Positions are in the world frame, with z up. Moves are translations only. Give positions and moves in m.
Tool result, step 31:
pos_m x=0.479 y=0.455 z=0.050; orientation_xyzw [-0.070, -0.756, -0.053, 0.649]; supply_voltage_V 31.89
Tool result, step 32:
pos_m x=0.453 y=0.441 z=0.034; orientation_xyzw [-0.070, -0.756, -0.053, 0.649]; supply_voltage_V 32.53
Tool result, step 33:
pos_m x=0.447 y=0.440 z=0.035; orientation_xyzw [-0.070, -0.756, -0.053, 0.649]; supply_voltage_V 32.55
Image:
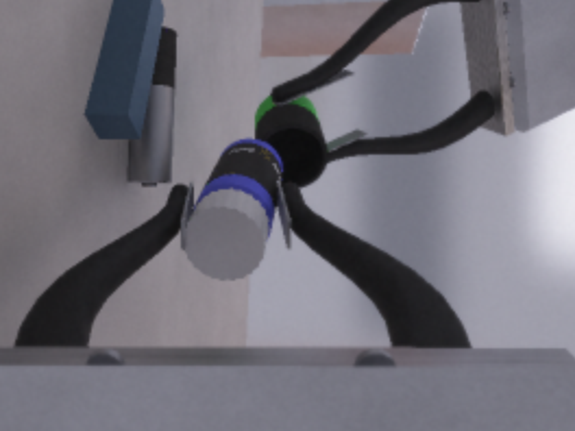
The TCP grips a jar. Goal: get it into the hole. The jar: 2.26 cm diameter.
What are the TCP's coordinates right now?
x=0.447 y=0.440 z=0.035
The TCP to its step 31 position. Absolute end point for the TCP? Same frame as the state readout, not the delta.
x=0.479 y=0.455 z=0.050
